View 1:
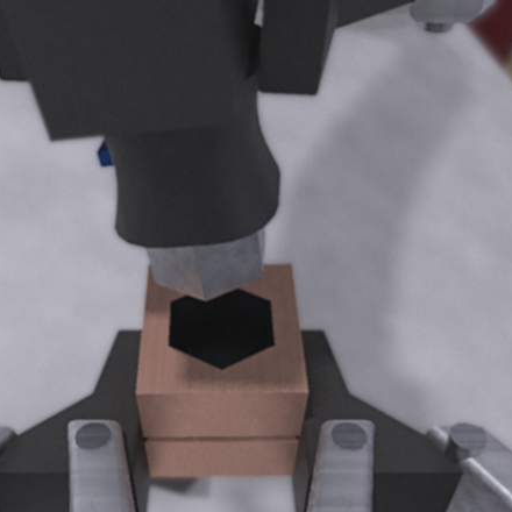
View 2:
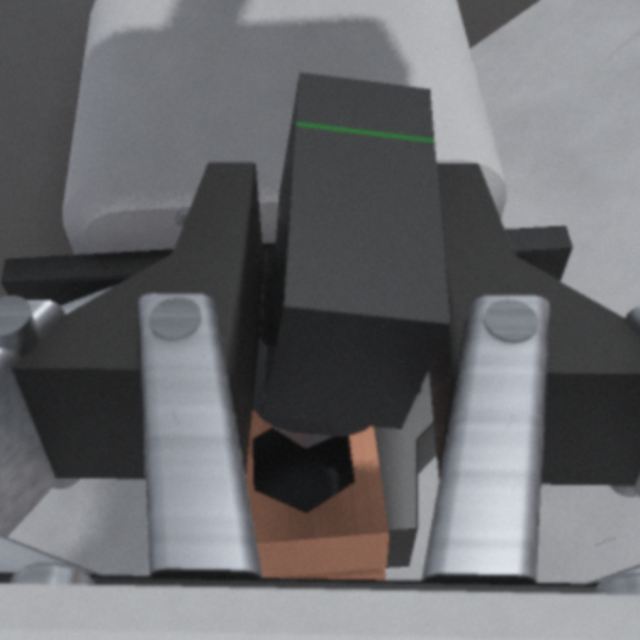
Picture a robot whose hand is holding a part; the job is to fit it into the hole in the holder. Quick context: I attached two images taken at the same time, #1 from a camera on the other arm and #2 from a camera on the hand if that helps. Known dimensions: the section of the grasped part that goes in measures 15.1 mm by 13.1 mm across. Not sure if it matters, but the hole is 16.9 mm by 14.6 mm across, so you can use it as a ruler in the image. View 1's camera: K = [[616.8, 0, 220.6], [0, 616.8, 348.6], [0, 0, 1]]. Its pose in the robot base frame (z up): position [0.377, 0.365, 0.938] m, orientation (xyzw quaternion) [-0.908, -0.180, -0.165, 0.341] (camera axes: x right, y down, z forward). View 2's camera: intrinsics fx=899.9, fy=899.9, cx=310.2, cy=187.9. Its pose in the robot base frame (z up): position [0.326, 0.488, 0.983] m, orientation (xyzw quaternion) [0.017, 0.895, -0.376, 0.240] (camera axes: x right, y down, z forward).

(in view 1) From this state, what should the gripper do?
Tilt the part's tail end 9° right and 7° toward the camera, pivoting on its tip. Twist it 6° counterclockwise, as seen from its tail end. Move the part 1.1 mm right and 1.6 mm away from the camera. Then slide it straight in.
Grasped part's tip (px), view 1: (212,263)
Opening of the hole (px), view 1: (221,322)
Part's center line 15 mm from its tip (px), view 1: (190,149)
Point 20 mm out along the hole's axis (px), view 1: (221,206)
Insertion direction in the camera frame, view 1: [0.00, 0.64, 0.77]
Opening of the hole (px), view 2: (302,460)
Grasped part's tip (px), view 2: (307,399)
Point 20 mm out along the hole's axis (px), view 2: (298,377)
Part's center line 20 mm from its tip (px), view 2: (329,319)
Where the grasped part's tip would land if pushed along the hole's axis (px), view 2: (309,449)
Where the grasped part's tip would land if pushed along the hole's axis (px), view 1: (213,331)
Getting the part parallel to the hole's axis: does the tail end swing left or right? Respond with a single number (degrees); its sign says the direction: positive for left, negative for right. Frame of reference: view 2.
+9
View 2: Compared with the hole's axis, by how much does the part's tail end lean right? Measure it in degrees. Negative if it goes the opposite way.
+9
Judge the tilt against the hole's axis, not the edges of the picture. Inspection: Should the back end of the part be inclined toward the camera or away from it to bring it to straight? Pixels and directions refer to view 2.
The back end should be inclined 7° away from the camera.
